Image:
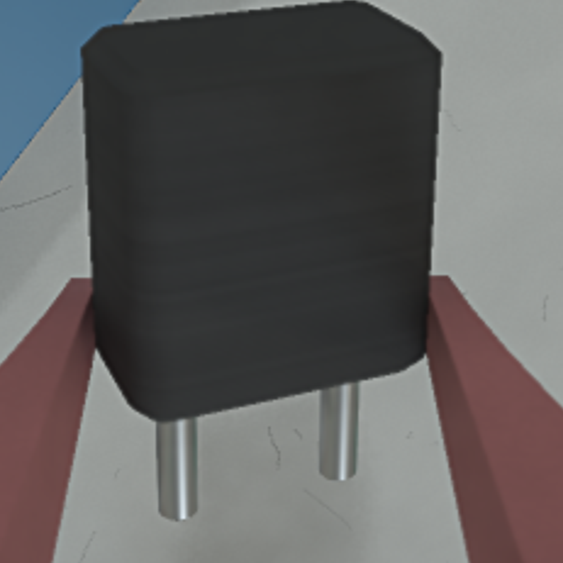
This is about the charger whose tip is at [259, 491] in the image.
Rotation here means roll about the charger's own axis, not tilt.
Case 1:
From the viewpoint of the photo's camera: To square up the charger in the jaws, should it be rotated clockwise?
yes
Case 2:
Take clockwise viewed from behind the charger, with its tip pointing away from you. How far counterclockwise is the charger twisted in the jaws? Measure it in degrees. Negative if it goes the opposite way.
+22.0
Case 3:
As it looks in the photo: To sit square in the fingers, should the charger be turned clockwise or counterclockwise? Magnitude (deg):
clockwise, 22.0 deg
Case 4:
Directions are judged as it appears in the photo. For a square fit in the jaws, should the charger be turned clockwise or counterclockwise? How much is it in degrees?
clockwise, 22.0 deg
